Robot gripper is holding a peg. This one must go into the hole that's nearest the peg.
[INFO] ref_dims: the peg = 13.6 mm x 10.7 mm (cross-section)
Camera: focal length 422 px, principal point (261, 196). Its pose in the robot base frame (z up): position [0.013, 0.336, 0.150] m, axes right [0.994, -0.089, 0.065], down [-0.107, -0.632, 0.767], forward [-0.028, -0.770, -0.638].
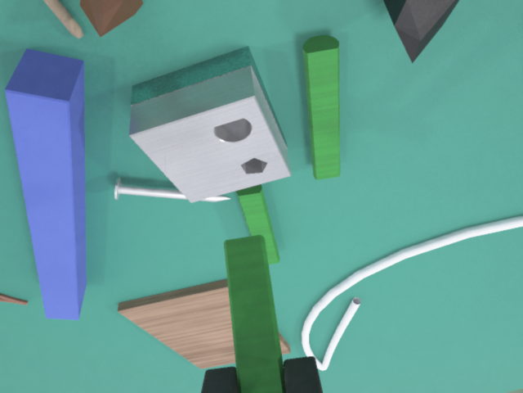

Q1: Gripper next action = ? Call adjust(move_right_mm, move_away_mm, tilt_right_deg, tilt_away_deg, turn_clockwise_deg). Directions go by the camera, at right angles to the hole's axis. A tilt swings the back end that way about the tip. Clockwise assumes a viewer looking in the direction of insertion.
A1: adjust(-0.4, -1.3, -2, -6, -12)
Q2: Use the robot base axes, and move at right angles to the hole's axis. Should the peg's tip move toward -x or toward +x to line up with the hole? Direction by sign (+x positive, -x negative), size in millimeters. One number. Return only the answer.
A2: -0.3
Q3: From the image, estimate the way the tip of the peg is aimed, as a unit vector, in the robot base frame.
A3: [-0.05, 0.23, -0.97]
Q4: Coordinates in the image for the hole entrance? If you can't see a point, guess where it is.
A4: (233, 130)
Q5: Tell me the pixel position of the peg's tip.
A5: (244, 241)
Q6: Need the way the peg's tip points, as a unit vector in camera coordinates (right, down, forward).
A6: [-0.13, -0.89, 0.44]
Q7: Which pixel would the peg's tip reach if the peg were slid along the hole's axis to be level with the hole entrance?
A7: (234, 132)
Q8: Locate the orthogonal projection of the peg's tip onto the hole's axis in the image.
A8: (242, 239)
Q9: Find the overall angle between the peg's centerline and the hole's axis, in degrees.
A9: 7
